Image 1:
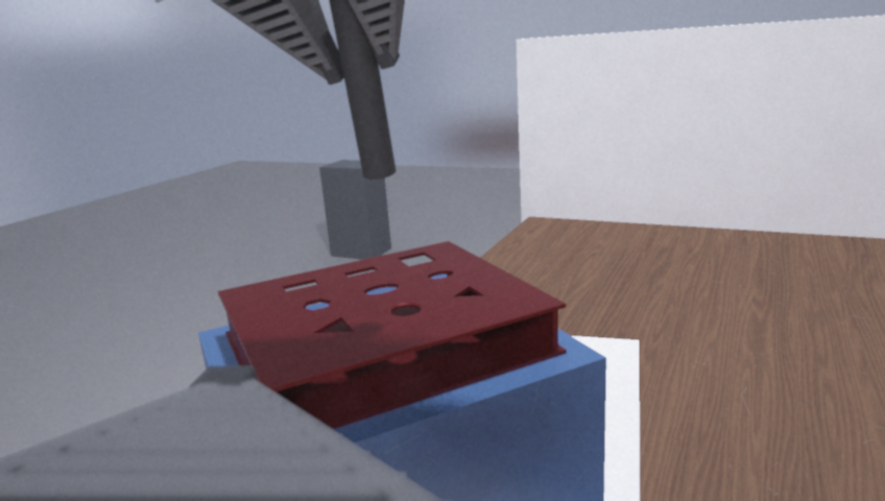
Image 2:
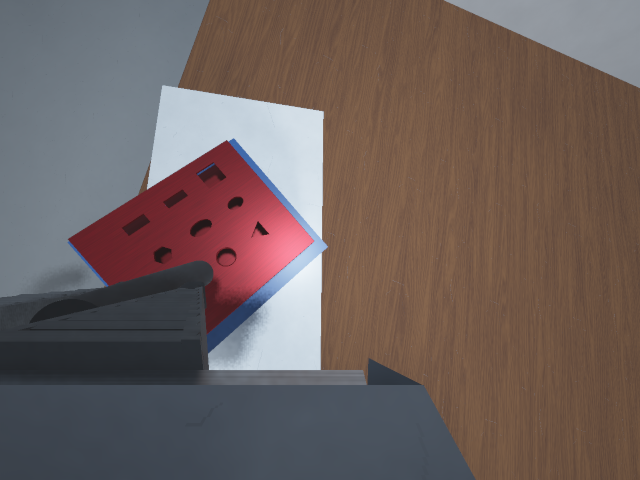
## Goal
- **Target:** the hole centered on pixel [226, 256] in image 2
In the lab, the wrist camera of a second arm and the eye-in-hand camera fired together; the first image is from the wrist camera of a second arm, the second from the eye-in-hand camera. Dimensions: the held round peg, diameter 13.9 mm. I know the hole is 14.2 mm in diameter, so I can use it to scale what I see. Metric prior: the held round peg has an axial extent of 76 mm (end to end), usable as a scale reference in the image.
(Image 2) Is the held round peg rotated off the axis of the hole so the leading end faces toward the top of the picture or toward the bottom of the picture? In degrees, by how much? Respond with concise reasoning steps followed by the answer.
Leading end at [199, 273]
30 mm back along its center line: [173, 285]
If it were straight, that would be at [175, 272]
The difference has a component of 13.8 px toward the bottom of the picture
At about 2.64 px/mm, that's 13.8 / 2.64 = 5.2 mm
Its back end leans asin(5.2 / 30) = 10° that way, so its leading end points toward the top of the picture
Final answer: Up, 10°

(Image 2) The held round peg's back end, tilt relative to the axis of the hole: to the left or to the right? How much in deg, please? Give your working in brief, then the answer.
Leading end at [199, 273]
30 mm back along its center line: [173, 285]
If it were straight, that would be at [175, 272]
The difference has a component of 1.0 px to the left
At about 2.87 px/mm, that's 1.0 / 2.87 = 0.3 mm
Its back end leans asin(0.3 / 30) = 1° that way, so its leading end points to the right
Final answer: Left, 1°

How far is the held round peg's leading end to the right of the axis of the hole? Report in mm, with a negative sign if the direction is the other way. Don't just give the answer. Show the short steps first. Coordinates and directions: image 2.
Leading end at [199, 273], hole at [226, 256]
Gap along the axis ≈ 67.8 mm
Pushed straight in, it lands at [224, 275]
Its miss has a component of 0.2 px to the left
Scale that way ≈ 1.32 px/mm
Offset = 0.2 / 1.32 = 0.2 mm
Final answer: -0.2

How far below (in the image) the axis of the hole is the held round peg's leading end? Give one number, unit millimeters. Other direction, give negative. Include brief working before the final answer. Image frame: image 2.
Leading end at [199, 273], hole at [226, 256]
Gap along the axis ≈ 67.8 mm
Pushed straight in, it lands at [224, 275]
Its miss has a component of 18.9 px toward the bottom of the picture
Scale that way ≈ 1.26 px/mm
Offset = 18.9 / 1.26 = 15.0 mm
Final answer: +15.0
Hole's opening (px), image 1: [405, 309]
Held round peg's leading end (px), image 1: [379, 173]
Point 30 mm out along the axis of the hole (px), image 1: [399, 248]
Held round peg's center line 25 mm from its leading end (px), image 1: [368, 113]
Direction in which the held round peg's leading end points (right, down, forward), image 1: [0.12, 0.88, 0.47]
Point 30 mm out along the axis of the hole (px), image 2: [218, 252]
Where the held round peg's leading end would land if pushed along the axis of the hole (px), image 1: [394, 322]

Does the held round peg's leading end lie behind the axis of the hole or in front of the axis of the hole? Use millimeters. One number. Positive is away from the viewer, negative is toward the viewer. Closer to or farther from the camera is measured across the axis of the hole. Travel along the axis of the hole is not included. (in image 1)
-14.0

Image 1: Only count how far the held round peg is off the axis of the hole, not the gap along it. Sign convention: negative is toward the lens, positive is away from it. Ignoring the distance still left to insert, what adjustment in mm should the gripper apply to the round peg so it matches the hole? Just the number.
14.0

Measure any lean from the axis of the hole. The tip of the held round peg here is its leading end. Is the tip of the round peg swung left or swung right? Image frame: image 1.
It's swung right.

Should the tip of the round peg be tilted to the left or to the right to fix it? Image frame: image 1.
The tip should be tilted to the left.
